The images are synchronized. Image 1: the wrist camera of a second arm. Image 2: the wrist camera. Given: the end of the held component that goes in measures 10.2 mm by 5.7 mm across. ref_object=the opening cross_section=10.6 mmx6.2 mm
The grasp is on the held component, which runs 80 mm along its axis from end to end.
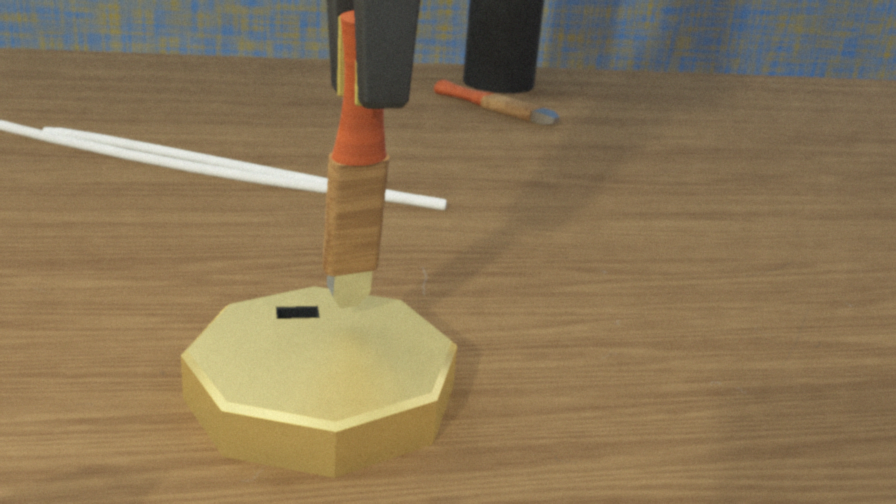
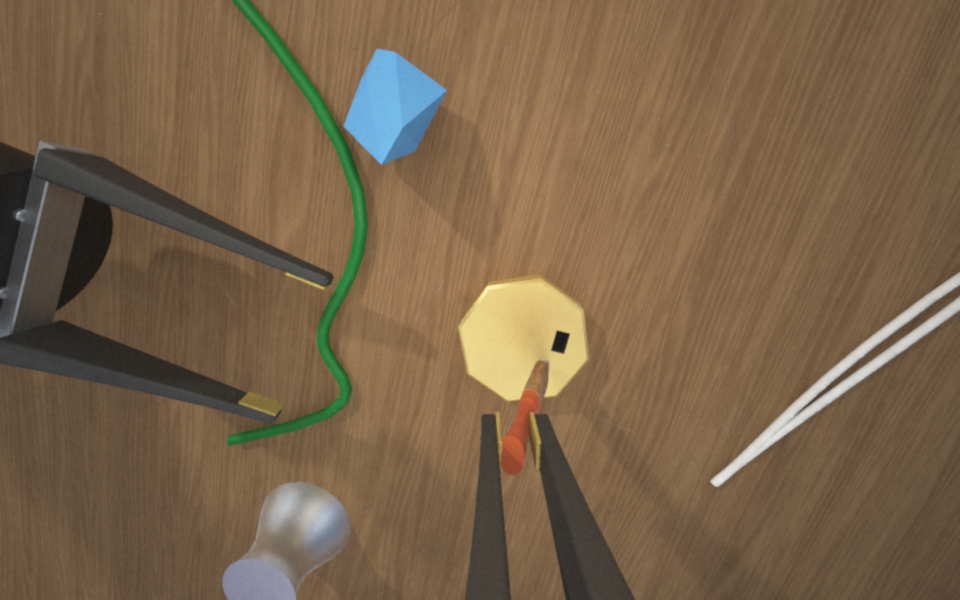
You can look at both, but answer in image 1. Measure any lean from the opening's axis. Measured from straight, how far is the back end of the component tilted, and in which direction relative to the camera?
11.3°, toward the camera

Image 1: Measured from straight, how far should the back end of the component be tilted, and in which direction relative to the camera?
11.3°, away from the camera

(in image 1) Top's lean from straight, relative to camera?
11.3° toward the camera.

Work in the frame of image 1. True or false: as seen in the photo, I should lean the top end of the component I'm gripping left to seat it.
True

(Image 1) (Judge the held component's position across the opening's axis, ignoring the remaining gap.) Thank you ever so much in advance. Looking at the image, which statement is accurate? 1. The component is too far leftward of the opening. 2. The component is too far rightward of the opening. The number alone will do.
2

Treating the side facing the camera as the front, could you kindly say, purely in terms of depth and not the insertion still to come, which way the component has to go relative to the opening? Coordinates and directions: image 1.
Toward the back

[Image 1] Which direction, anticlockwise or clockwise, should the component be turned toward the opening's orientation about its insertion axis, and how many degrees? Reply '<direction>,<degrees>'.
clockwise,12.7

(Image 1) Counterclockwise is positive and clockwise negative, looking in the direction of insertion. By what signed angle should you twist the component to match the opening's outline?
-12.7°

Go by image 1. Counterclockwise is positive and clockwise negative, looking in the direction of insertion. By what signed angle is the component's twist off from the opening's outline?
+12.7°
